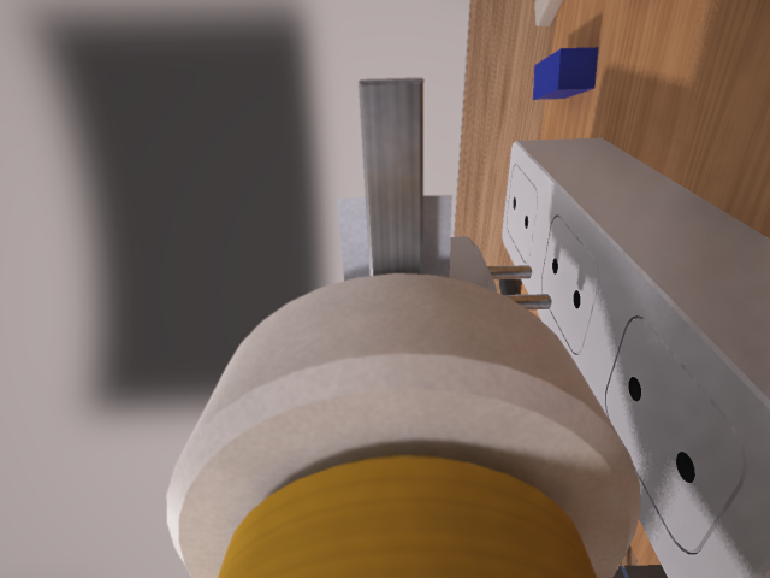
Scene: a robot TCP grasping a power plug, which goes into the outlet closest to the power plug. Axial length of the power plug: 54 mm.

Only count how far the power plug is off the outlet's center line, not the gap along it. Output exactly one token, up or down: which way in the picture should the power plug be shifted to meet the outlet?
up
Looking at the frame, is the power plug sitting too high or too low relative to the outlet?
Too low
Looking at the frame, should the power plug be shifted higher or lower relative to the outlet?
Higher
